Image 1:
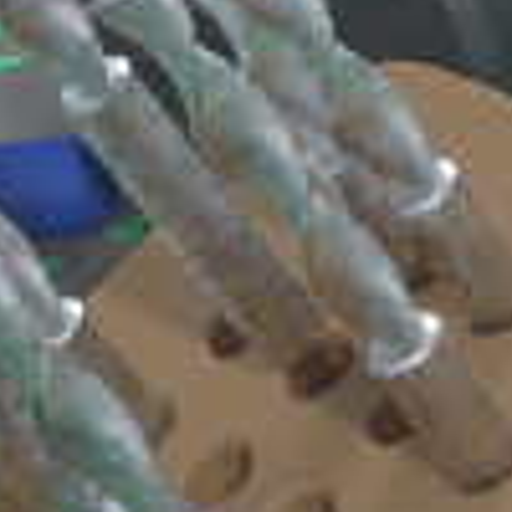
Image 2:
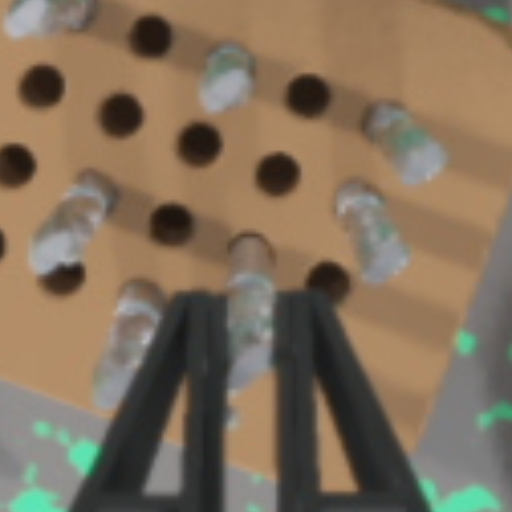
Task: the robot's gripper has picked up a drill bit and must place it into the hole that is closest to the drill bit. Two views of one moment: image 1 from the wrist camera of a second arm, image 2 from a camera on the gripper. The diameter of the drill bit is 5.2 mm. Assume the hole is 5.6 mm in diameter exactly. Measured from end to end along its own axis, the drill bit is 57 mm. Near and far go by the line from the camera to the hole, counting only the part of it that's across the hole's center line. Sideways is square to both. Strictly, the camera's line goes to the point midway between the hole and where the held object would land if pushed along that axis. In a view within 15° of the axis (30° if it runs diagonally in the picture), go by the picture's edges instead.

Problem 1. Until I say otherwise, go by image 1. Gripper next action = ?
It's lined up and straight, so slide it straight in.
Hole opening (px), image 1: (315, 365)
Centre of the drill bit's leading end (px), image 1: (297, 342)
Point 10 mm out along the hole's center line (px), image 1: (238, 269)
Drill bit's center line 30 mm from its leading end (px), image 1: (53, 35)
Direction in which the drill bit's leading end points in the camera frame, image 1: [0.49, 0.64, 0.59]
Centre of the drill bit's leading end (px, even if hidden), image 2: (249, 257)
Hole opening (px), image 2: (249, 254)
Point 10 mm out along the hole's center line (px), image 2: (249, 268)
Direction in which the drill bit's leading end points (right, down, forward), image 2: [-0.01, 0.00, 1.00]
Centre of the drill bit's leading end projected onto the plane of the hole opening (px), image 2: (249, 254)
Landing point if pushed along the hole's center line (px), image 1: (315, 365)
